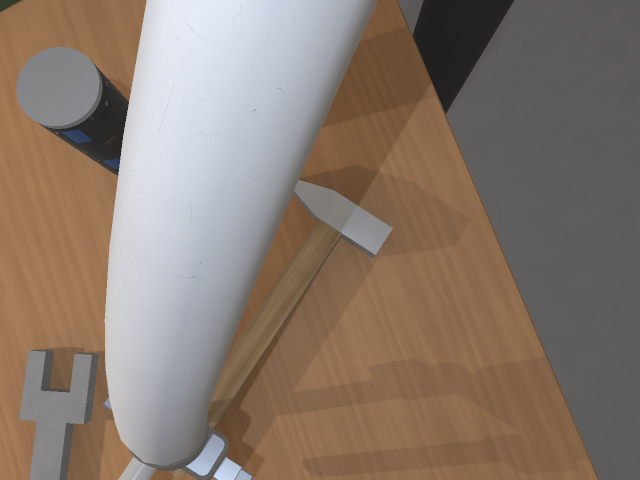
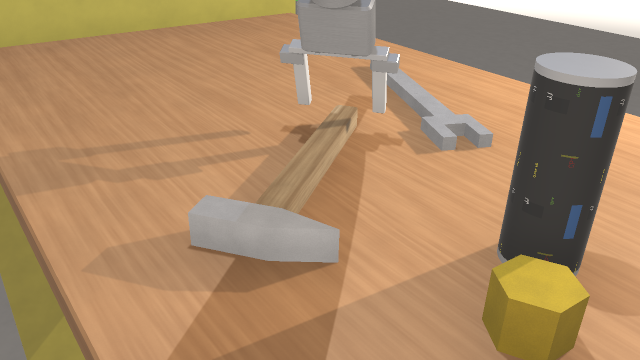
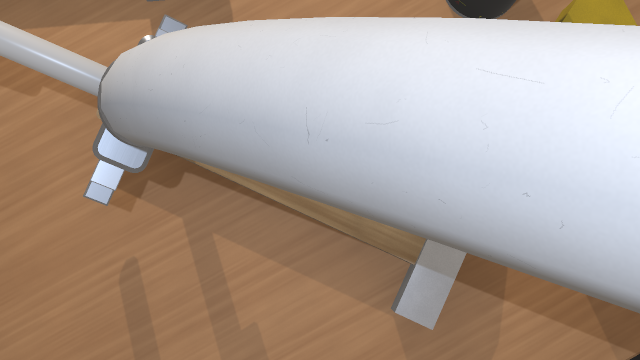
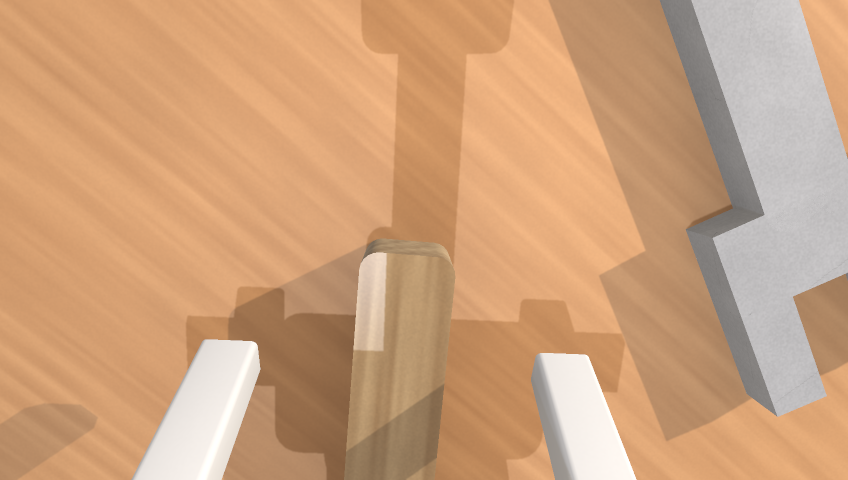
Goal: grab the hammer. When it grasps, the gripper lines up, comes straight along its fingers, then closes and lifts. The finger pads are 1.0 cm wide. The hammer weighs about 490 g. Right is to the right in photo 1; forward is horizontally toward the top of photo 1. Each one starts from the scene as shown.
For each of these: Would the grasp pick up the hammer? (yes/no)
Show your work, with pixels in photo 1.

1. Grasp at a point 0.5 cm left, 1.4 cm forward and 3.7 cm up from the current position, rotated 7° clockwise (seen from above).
Open fingertips: (128, 410) and (197, 468)
Their height above the table: 6.3 cm
Way in: clear.
Between the pads: nothing. They close 4.5 cm short of it.
Answer: no

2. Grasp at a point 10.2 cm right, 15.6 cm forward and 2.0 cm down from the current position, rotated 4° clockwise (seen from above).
Open fingertips: (285, 227) and (347, 271)
Their height above the table: 0.6 cm
Way in: clear.
The fingers overlap it by 1.6 cm from their tips.
Width at the pads: 2.3 cm
Once gripped, the pads press on it head-on.
Weight: about 490 g
Center of mass: (330, 233)
The pads can hold that.
Answer: yes
